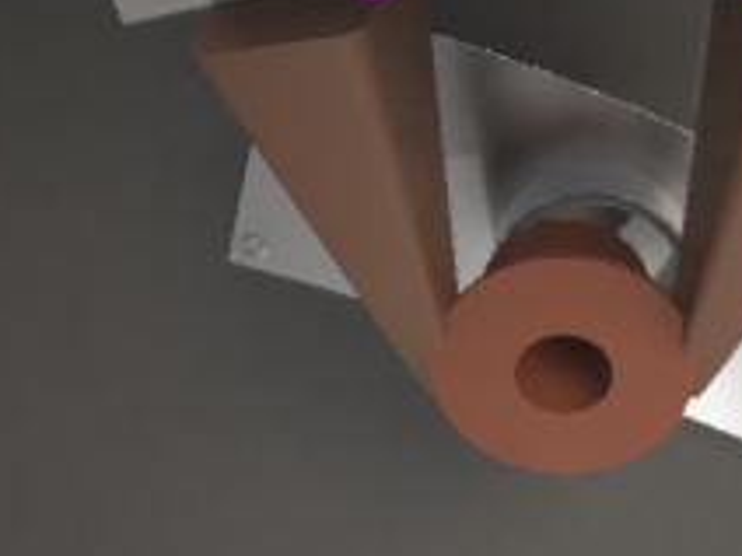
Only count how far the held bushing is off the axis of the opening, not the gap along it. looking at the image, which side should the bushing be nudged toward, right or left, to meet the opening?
right
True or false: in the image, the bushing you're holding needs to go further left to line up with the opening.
False
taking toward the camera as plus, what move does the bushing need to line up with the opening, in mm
-1.8 mm
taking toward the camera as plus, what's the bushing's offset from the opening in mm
+1.8 mm
